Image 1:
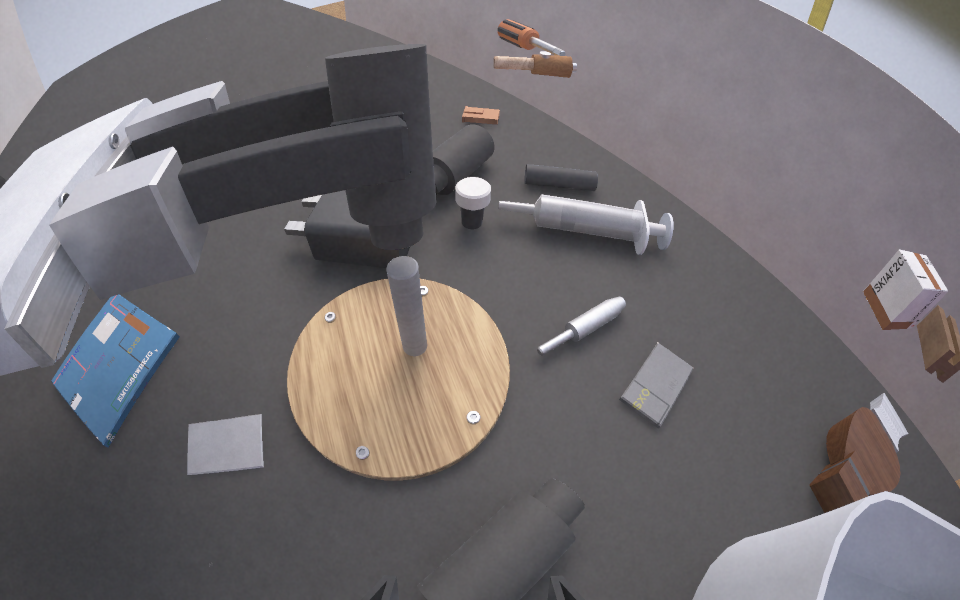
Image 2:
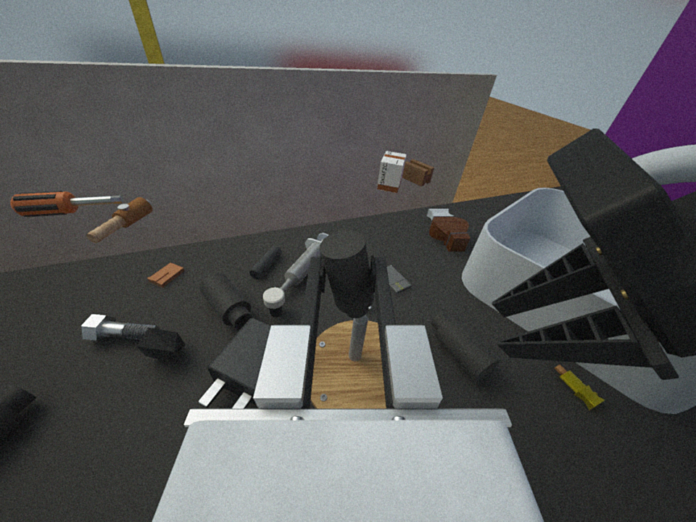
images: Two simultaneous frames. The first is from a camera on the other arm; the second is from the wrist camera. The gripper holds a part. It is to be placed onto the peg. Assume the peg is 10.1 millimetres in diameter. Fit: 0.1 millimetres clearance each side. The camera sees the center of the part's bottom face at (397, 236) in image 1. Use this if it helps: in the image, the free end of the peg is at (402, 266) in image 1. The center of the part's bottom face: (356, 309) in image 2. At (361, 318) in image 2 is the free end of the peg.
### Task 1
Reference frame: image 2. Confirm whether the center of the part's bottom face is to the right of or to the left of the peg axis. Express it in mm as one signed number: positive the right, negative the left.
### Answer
-3.6
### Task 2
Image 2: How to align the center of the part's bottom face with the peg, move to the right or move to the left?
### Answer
right
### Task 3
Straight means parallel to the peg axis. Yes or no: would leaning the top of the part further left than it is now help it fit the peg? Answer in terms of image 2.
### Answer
no
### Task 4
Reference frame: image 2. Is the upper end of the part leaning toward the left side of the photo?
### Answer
Yes
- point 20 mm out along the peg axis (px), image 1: (395, 218)
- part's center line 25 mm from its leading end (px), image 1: (386, 158)
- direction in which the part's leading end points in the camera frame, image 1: [0.02, 0.77, 0.64]
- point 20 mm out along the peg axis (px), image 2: (364, 298)
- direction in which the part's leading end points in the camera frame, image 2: [0.17, 0.75, 0.64]
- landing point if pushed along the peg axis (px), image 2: (355, 318)
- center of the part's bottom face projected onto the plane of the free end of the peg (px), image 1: (400, 258)
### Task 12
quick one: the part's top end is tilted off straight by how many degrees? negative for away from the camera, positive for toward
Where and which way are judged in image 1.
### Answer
-14°
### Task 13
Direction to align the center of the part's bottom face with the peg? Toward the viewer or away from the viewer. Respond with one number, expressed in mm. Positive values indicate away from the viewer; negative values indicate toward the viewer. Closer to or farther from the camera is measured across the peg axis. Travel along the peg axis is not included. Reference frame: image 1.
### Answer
-3.7
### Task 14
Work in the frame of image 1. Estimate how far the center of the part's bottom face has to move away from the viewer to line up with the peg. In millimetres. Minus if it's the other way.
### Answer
-3.7
